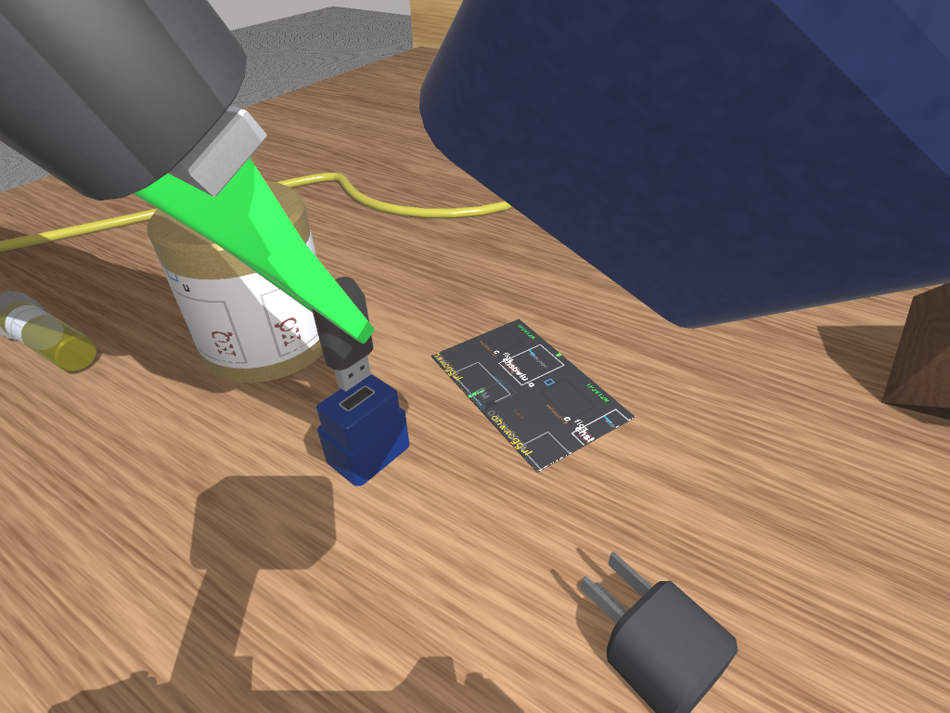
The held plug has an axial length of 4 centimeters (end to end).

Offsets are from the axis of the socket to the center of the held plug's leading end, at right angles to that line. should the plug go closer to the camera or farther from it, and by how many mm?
farther from the camera, 3.7 mm
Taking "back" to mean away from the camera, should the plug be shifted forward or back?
back
